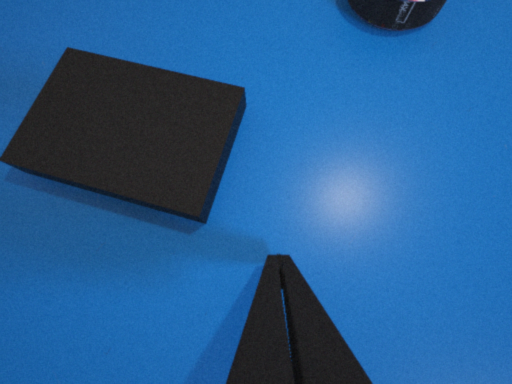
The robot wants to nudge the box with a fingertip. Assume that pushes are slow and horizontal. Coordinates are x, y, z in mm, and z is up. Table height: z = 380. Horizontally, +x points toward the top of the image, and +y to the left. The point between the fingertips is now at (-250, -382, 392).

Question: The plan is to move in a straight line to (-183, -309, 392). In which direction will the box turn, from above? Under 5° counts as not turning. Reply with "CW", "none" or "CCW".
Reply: none
